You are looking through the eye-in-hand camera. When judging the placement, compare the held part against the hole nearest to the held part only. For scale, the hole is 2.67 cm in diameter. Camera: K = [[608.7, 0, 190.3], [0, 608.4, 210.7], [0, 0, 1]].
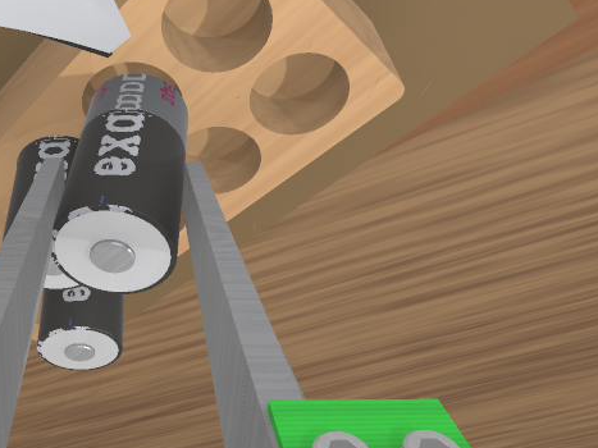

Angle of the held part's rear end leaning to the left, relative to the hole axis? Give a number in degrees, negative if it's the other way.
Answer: 6
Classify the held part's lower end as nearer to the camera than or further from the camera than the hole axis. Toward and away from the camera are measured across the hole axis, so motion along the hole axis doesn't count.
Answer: further
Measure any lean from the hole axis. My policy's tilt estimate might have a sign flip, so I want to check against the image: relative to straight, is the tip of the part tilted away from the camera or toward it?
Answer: The tip is tilted away from the camera.
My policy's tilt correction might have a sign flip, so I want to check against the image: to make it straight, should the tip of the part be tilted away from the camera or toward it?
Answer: The tip should be tilted toward the camera.
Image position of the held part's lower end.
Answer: (139, 116)
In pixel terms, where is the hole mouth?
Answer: (132, 105)
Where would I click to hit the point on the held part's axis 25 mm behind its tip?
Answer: (127, 176)
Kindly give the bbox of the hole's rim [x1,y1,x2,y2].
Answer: [81, 62, 182, 143]
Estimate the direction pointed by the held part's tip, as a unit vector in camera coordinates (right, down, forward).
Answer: [0.04, -0.67, 0.74]
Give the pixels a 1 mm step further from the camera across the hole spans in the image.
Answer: 3.1
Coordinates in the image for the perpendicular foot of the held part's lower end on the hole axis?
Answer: (132, 112)
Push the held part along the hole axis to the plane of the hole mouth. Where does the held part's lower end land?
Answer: (139, 109)
